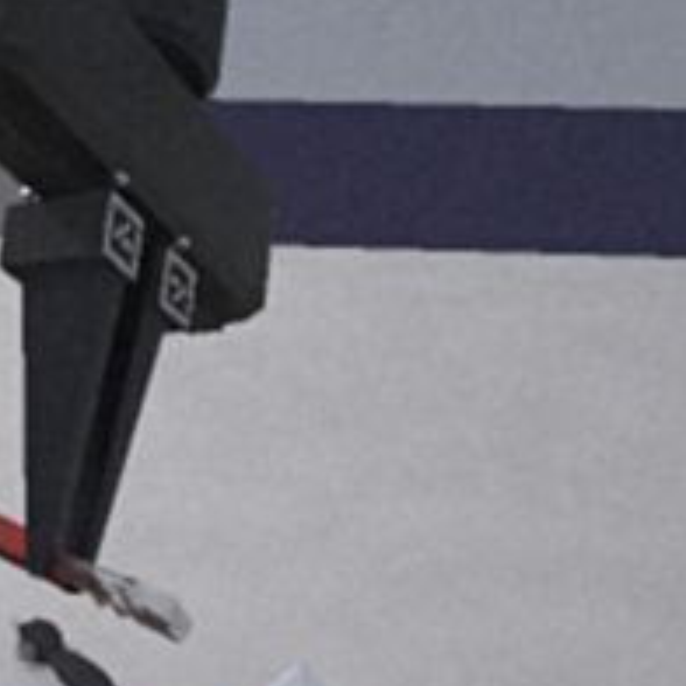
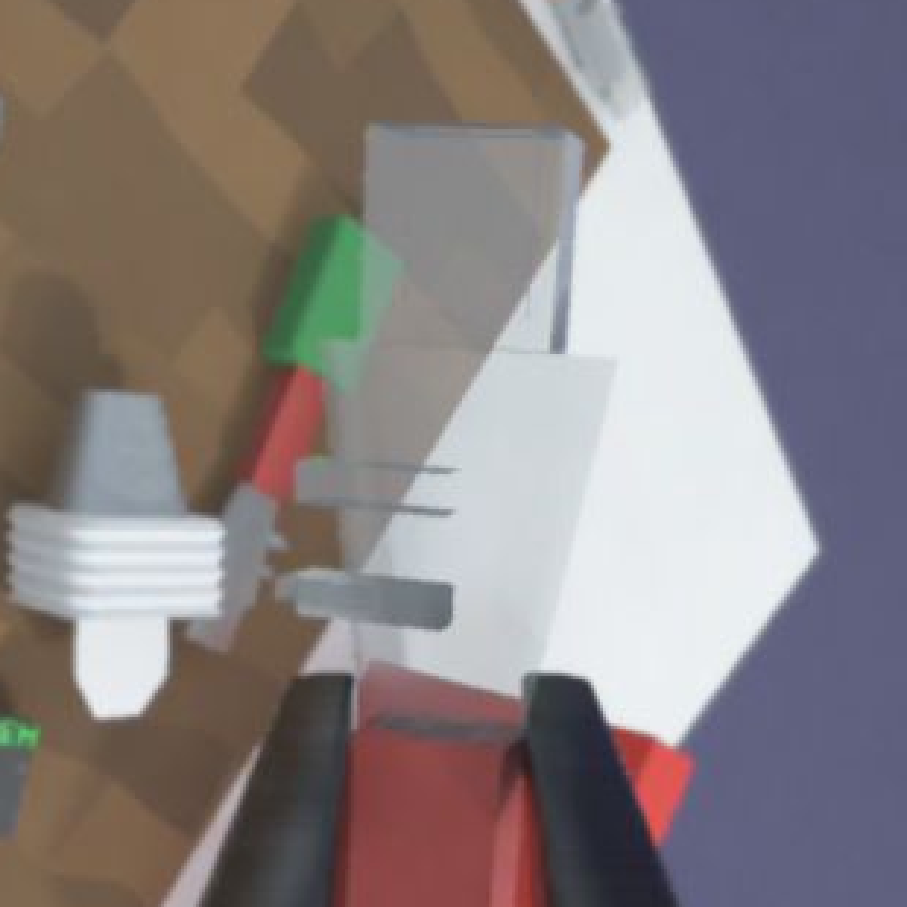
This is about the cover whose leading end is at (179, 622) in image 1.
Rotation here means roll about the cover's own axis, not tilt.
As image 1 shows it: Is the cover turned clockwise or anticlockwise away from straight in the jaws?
Clockwise
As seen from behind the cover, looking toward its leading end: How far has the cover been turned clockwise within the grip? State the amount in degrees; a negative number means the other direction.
-17
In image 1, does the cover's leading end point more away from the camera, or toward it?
Toward
